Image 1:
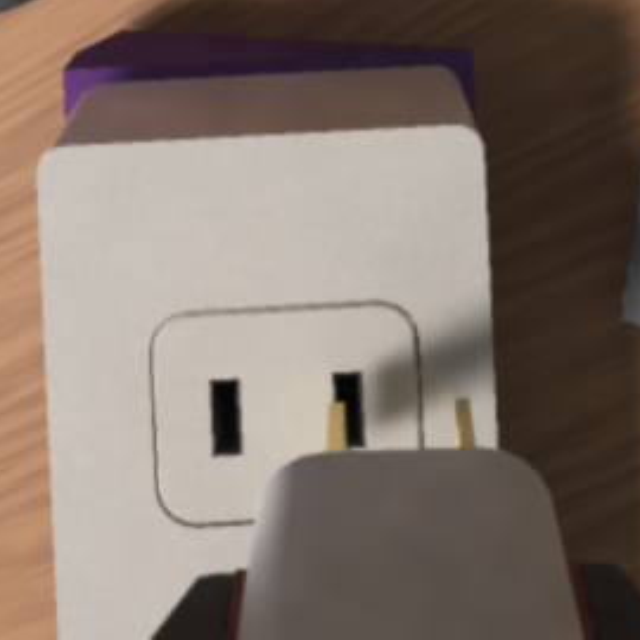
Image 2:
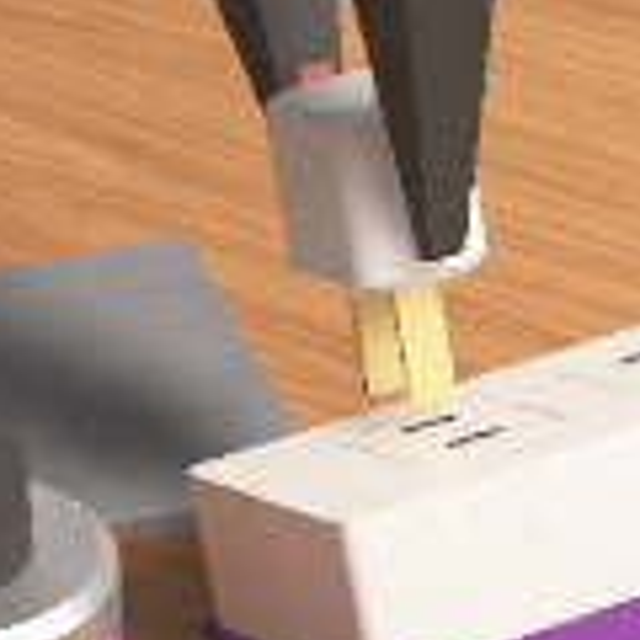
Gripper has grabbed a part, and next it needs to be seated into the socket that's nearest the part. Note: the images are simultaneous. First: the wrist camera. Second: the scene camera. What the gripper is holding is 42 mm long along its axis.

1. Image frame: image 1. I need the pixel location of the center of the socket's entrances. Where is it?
x=287, y=413
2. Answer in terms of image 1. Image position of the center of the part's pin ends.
x=400, y=429
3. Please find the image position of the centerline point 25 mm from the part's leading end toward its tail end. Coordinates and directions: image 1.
x=408, y=624
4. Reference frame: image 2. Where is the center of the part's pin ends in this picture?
x=410, y=399
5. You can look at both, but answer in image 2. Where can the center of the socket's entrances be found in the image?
x=450, y=430
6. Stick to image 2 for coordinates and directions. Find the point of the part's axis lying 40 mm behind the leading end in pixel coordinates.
x=361, y=101
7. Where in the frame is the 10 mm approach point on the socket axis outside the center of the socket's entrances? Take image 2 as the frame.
x=436, y=356
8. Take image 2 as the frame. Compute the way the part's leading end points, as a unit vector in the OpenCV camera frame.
[0.15, 0.95, 0.28]
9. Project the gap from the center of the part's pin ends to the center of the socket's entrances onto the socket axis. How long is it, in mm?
2.6 mm
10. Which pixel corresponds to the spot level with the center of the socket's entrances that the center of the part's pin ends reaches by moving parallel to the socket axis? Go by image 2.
x=414, y=417
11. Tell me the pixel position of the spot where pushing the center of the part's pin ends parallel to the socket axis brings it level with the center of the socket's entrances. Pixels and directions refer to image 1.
x=398, y=414
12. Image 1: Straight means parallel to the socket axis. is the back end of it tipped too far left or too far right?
left
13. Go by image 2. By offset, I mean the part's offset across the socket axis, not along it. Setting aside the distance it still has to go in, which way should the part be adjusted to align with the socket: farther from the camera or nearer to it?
Nearer
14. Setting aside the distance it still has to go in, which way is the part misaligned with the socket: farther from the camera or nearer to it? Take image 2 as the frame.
Farther
